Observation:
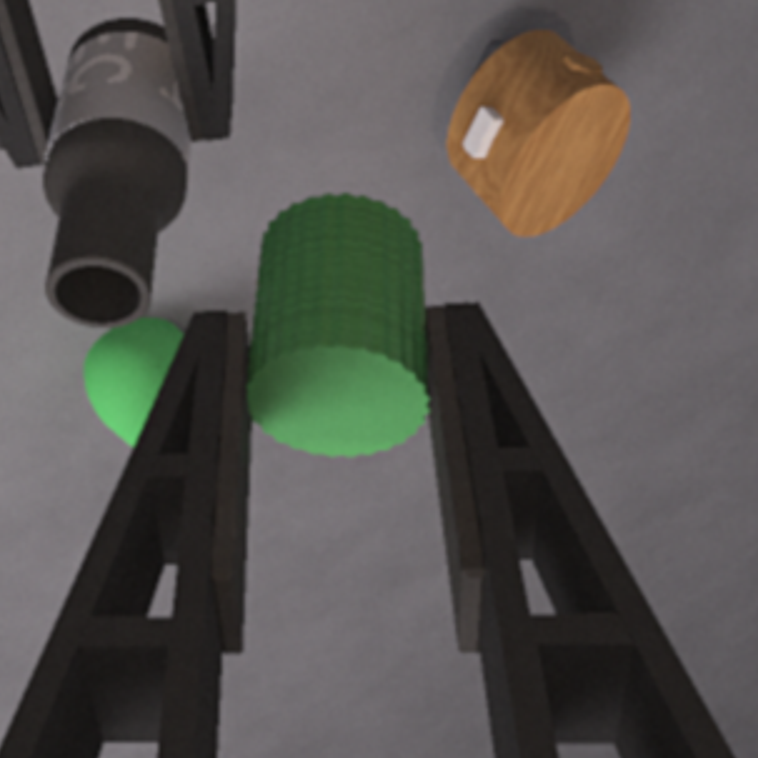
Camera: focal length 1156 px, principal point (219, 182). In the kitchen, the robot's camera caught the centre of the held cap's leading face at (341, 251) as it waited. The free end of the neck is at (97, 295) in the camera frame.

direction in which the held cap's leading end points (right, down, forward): [0.10, -0.68, 0.73]
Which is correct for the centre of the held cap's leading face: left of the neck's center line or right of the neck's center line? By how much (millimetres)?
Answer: right, 30.6 mm
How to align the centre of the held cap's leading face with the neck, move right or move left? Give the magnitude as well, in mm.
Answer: left, 30.6 mm
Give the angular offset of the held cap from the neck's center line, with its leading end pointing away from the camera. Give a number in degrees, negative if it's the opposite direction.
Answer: -0.3
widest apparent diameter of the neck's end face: 107 px
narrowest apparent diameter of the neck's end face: 70 px
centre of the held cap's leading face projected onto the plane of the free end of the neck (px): (340, 241)
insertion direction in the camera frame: [0.04, -0.68, 0.73]
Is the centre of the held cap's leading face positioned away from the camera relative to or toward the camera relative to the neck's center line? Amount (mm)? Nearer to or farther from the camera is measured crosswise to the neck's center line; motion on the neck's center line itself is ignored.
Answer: toward, 12.6 mm
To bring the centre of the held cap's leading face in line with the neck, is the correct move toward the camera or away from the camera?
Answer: away
